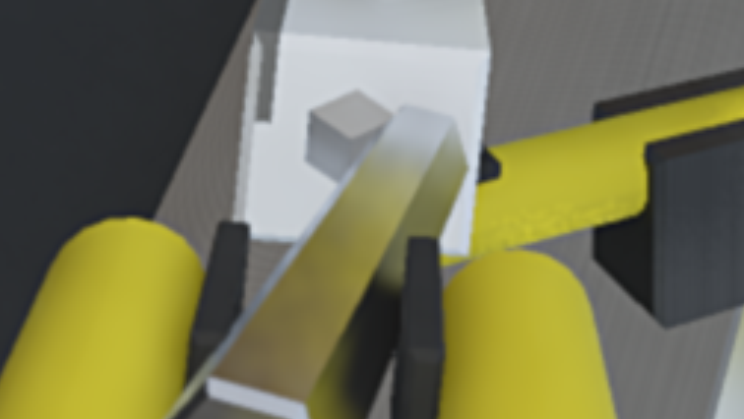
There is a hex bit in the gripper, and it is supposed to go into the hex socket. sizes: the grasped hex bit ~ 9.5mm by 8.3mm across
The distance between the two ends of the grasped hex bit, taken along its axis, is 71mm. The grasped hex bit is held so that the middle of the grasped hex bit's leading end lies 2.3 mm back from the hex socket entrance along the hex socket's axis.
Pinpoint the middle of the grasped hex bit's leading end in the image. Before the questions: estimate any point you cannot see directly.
(420, 154)
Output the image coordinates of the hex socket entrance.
(351, 139)
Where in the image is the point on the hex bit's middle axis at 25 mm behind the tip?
(379, 226)
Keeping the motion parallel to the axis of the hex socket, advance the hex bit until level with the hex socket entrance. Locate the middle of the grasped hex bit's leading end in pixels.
(419, 143)
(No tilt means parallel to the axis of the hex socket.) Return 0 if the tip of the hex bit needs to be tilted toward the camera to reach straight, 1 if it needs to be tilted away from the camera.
0
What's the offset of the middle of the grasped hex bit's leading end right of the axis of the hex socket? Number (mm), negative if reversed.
6.4
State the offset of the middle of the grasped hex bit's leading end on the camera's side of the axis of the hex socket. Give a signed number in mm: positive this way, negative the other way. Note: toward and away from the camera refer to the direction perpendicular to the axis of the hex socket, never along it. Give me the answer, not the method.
-0.3
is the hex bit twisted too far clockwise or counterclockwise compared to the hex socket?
counterclockwise
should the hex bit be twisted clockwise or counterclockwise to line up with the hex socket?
clockwise
